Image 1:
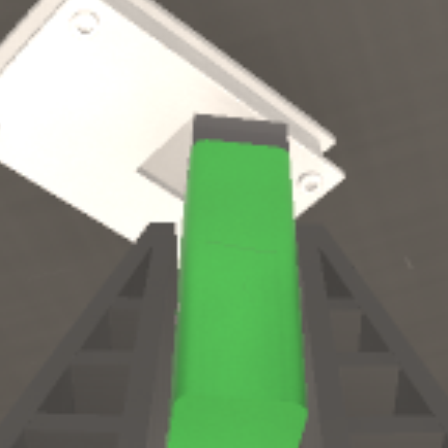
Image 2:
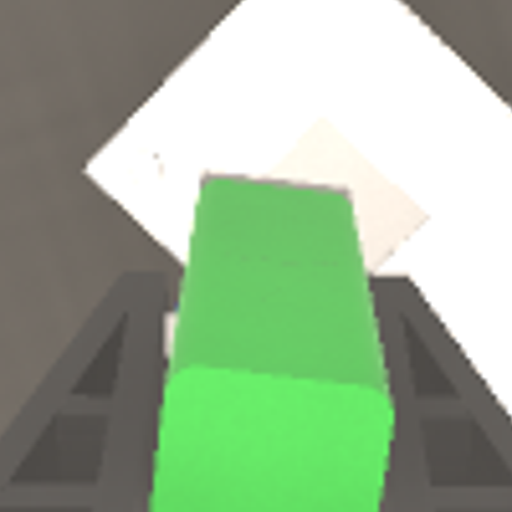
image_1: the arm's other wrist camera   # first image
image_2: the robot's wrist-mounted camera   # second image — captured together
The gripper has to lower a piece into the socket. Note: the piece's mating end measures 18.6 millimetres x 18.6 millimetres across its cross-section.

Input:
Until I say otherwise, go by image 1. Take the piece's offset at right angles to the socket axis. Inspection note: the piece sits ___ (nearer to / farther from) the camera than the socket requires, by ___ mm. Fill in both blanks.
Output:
Nearer to, 3.2 mm

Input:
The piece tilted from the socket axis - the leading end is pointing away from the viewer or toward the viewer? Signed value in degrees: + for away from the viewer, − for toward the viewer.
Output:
4

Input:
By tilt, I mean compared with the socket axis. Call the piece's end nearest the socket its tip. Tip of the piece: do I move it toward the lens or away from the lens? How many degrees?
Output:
Toward the lens, 4°

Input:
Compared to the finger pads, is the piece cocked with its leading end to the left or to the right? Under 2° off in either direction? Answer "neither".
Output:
neither

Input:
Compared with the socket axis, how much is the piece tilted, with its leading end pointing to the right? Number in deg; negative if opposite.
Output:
5

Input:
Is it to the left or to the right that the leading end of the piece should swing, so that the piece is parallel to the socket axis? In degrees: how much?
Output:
5° left

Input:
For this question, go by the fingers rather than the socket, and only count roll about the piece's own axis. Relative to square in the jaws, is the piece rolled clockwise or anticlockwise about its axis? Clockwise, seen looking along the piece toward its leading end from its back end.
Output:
Clockwise

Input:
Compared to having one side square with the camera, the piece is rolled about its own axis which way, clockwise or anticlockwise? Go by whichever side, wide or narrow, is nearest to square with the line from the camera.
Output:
Clockwise

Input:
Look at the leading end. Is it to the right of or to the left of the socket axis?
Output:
Right

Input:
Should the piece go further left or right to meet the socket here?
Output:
left
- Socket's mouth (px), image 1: [198, 165]
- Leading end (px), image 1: [235, 154]
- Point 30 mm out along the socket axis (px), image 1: [208, 266]
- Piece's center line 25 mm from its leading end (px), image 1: [234, 230]
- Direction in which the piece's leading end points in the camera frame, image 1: [0.03, -0.60, 0.80]
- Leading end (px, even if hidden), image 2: [266, 247]
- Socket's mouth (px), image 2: [325, 217]
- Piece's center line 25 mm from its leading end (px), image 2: [266, 309]
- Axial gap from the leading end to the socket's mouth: 1.4 mm
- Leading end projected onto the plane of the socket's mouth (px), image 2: [267, 244]
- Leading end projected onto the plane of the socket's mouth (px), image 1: [234, 149]

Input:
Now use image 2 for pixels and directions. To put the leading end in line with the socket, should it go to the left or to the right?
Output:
Right
